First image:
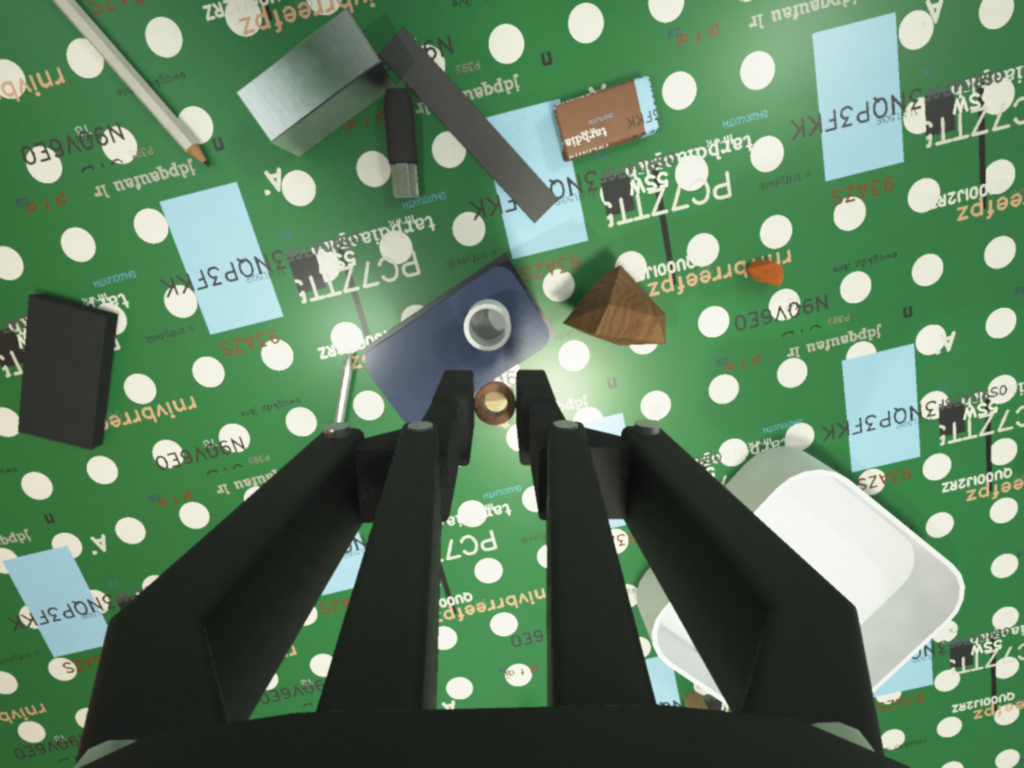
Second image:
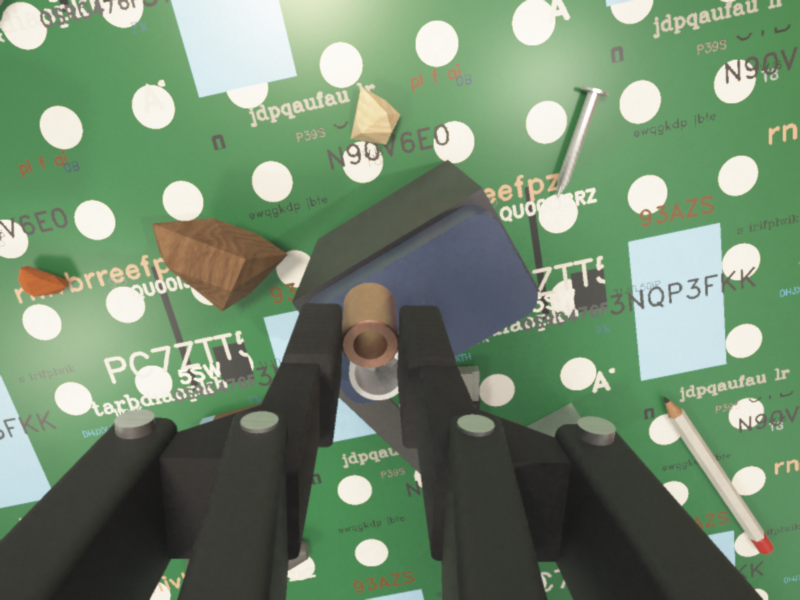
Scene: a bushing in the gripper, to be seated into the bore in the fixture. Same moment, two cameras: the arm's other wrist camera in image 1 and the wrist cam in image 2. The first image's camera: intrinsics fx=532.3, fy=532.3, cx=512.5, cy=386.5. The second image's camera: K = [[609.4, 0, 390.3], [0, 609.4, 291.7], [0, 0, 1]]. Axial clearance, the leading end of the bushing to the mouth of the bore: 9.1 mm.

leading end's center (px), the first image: x=496, y=400
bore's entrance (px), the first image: x=487, y=327
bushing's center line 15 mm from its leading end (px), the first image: x=494, y=404
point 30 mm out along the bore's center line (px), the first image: x=485, y=342
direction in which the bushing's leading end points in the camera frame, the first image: [-0.01, -0.05, 1.00]
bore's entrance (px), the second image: x=378, y=373
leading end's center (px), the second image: x=369, y=305
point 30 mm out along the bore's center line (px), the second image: x=379, y=435
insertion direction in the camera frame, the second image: [-0.02, -0.30, 0.95]
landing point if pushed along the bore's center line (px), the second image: x=369, y=293
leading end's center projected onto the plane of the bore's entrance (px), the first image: x=496, y=392
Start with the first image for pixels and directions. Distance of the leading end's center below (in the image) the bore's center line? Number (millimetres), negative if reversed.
21
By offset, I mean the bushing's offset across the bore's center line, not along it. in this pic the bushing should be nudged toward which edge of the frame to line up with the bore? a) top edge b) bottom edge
a
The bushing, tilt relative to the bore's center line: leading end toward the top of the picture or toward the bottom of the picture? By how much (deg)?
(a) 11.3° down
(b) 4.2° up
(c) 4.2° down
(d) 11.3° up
a
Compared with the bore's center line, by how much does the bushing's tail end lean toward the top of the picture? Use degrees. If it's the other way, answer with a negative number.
11.3
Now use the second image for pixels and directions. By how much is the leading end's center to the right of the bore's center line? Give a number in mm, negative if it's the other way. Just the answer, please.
-2
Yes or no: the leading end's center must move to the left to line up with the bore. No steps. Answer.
no
